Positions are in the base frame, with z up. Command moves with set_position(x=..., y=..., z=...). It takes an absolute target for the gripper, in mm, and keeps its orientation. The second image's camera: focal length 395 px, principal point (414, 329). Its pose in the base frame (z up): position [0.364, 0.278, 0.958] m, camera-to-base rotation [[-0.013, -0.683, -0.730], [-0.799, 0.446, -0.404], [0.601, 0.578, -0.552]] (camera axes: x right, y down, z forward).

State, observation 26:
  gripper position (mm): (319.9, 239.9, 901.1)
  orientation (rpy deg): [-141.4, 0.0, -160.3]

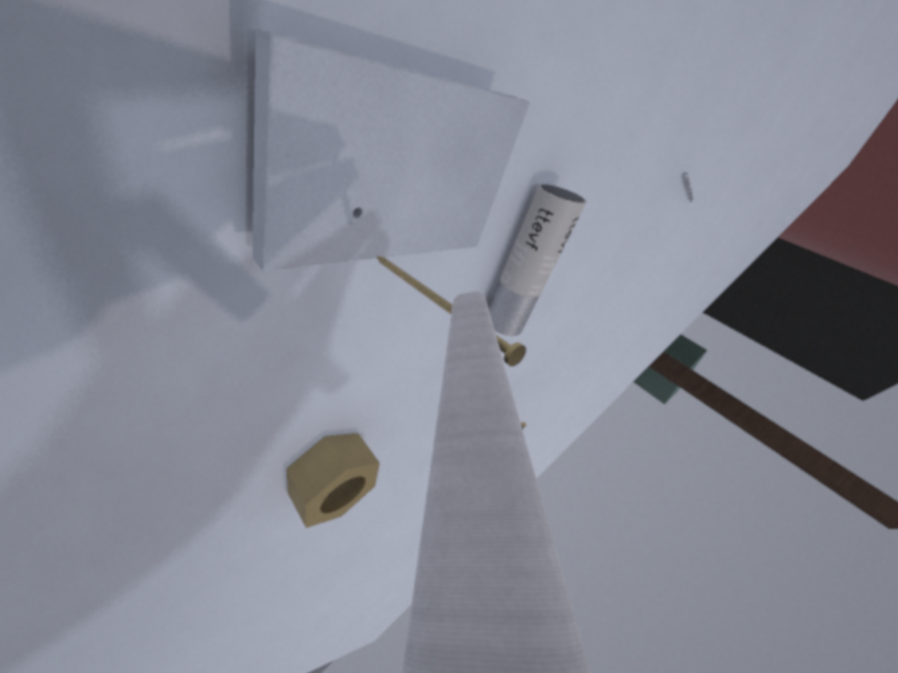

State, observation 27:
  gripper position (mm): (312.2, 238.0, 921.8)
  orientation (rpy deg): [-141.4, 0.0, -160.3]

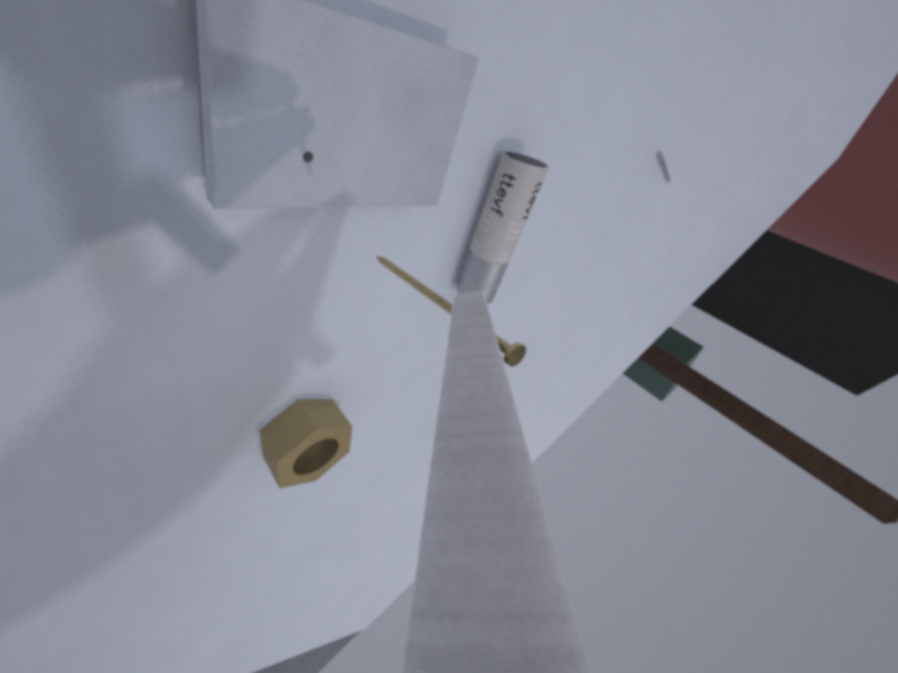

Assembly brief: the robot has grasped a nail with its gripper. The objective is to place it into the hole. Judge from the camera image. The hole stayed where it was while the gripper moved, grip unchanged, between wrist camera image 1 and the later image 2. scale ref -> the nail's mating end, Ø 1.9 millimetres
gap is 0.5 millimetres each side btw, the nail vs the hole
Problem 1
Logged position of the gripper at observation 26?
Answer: (319.9, 239.9, 901.1)
